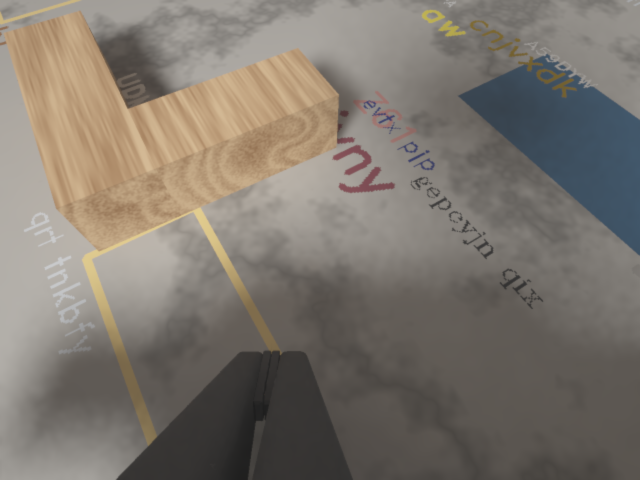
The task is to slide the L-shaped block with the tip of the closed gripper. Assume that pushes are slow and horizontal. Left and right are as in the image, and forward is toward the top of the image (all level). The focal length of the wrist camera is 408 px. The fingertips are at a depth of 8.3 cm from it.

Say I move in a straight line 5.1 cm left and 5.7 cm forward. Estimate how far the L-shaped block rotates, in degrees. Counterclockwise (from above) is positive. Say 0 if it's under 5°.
-29
